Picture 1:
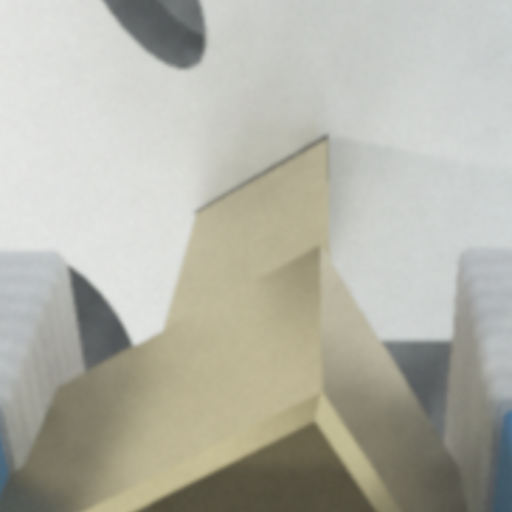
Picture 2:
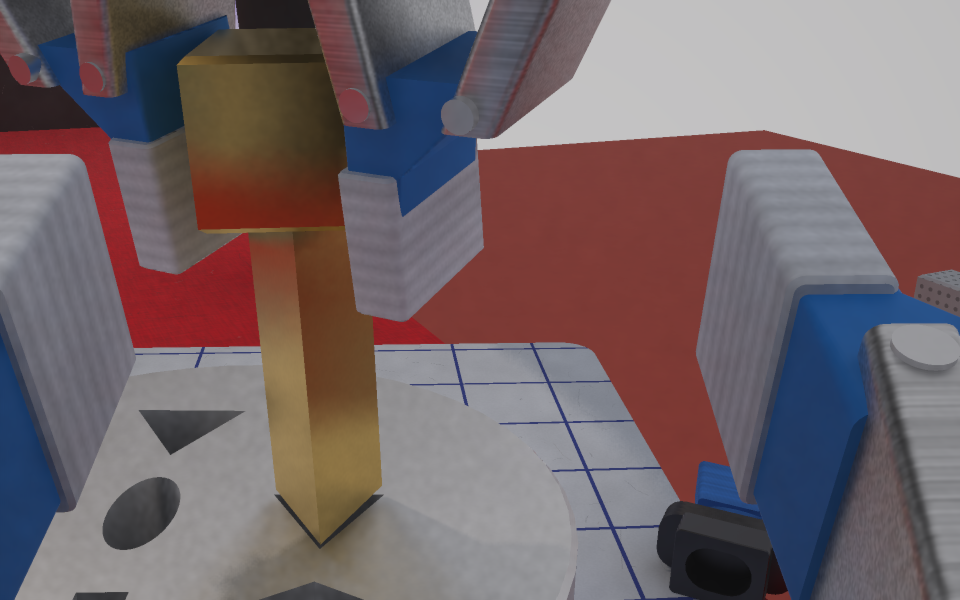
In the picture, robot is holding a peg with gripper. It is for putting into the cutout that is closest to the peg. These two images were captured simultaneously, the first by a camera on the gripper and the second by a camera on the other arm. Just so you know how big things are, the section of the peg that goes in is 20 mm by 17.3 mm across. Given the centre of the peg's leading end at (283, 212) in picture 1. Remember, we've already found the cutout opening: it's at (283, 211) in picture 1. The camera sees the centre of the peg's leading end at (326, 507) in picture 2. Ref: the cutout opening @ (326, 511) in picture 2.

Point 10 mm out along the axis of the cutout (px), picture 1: (282, 232)
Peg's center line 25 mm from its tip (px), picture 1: (277, 287)
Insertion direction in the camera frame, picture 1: [-0.03, -0.43, 0.90]
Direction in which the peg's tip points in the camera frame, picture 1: [-0.02, -0.50, 0.87]
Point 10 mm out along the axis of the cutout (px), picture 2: (325, 463)
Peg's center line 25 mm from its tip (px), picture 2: (316, 387)
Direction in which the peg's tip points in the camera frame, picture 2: [0.01, 0.92, 0.40]
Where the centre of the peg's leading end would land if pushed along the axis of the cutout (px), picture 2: (326, 511)
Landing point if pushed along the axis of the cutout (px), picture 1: (283, 210)
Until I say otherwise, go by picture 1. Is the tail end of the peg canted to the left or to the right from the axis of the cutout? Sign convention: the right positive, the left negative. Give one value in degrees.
0
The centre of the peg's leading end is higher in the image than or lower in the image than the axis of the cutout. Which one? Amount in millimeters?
Higher, 0.1 mm
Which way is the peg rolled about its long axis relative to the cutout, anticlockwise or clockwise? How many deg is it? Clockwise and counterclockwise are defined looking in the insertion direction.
0 degrees
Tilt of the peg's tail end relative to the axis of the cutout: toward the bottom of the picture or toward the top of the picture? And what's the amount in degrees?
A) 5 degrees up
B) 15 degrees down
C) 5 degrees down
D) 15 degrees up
C
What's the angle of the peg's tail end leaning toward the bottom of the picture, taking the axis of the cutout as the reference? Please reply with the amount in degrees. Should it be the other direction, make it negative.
5
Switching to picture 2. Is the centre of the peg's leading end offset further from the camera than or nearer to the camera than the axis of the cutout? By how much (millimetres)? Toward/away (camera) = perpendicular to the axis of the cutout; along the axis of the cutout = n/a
Further, 0.1 mm
